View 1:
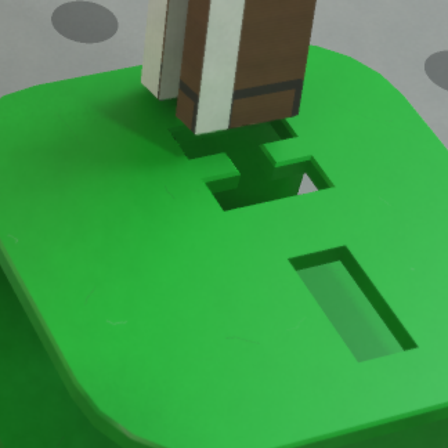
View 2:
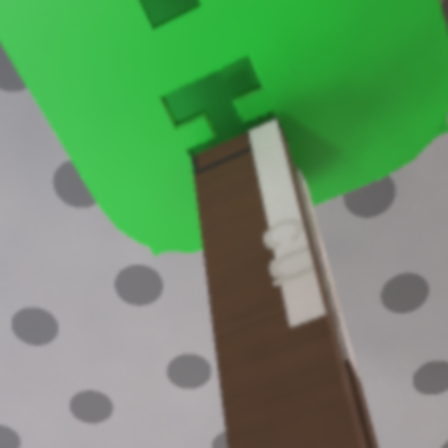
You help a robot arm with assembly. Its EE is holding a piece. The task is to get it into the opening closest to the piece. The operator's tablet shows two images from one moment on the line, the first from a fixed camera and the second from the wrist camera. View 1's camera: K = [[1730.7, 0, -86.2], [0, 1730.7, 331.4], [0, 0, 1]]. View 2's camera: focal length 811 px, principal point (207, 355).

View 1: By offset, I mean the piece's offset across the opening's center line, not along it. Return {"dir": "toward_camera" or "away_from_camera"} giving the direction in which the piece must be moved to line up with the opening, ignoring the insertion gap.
{"dir": "toward_camera"}

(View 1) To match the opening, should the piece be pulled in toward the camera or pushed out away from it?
Pulled in

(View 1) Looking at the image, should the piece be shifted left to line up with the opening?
No

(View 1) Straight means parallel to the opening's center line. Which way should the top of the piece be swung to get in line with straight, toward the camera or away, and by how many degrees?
Toward the camera, 11°

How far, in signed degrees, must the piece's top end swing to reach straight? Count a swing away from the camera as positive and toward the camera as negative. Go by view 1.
-11°

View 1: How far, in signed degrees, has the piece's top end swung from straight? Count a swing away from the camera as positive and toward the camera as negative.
+11°

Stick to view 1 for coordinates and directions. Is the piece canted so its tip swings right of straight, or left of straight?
Right

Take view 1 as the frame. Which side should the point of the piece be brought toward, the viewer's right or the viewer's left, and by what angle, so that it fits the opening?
The viewer's left, 7°
